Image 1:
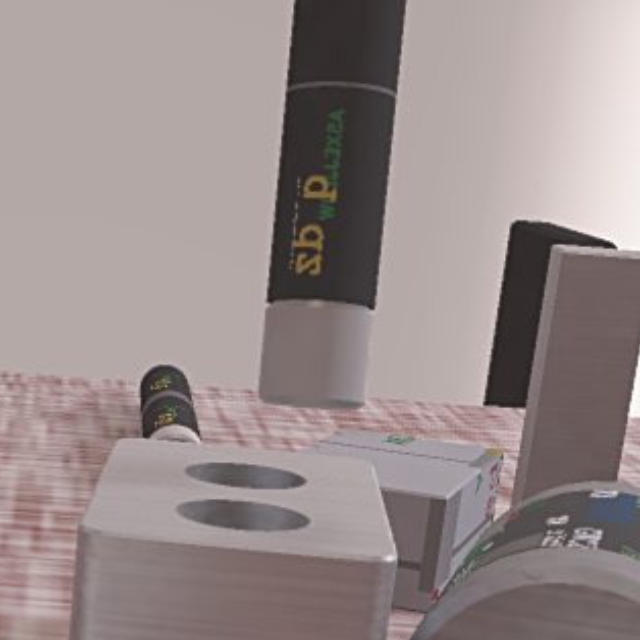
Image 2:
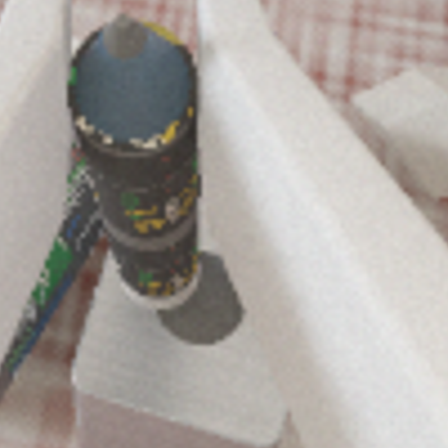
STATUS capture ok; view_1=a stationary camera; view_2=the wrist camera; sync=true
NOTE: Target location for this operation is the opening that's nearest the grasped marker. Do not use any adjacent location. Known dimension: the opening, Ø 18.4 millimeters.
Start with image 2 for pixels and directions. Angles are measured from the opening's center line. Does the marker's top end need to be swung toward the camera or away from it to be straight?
The top end needs to be swung away from the camera.
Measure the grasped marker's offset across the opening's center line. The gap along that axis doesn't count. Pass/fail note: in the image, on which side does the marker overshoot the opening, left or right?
Left
